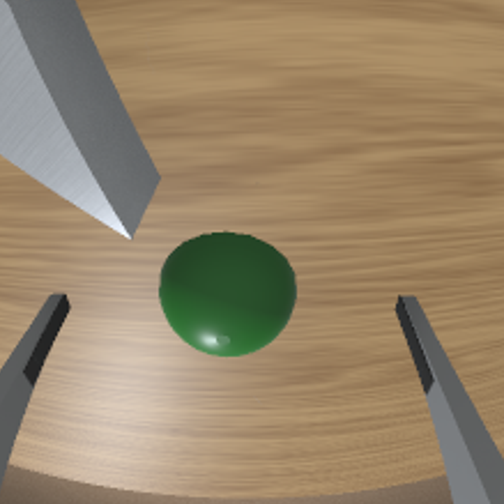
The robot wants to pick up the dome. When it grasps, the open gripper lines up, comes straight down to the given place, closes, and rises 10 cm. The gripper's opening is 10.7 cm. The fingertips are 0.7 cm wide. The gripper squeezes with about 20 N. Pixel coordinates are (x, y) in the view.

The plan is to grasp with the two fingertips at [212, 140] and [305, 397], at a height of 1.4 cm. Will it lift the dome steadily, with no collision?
No
